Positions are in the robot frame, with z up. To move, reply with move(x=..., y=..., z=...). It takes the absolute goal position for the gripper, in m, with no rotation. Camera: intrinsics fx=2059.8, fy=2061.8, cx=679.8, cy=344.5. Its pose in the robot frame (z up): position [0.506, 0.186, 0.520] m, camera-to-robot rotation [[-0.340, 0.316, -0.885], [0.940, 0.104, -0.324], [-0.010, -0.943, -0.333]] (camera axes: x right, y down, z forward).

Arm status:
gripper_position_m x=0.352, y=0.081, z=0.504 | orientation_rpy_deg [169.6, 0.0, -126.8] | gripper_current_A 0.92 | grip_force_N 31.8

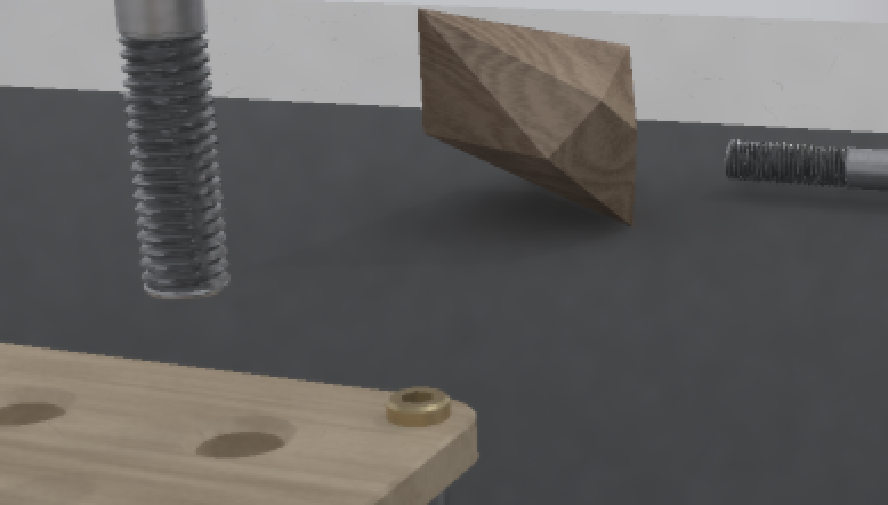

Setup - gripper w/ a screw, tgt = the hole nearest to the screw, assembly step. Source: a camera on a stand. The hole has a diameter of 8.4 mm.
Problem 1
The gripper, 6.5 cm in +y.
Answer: move(x=0.352, y=0.146, z=0.504)
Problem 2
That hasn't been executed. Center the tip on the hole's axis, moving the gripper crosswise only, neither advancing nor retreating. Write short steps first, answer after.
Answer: Now at x=0.352, y=0.081, z=0.504
Move by x=-0.003, y=0.002, z=0.000
x: 0.352 - 0.003 = 0.349
y: 0.081 + 0.002 = 0.083
z: 0.504 + 0.000 = 0.504
Final answer: move(x=0.349, y=0.083, z=0.504)
